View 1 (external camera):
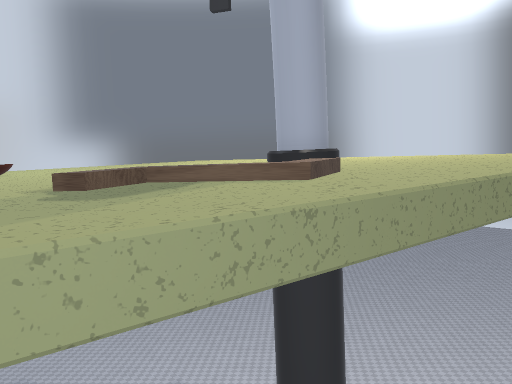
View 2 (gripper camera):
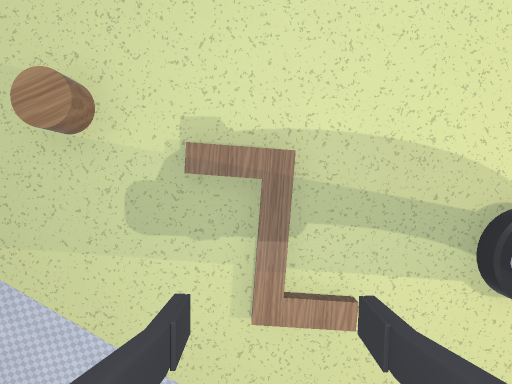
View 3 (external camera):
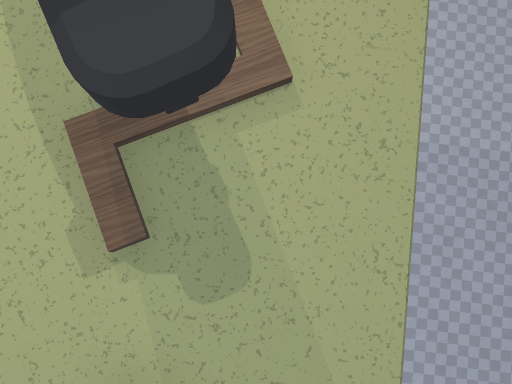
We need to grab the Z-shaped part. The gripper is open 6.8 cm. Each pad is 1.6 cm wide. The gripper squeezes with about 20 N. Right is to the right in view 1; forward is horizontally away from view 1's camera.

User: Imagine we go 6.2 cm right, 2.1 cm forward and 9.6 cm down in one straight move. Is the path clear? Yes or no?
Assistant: Yes
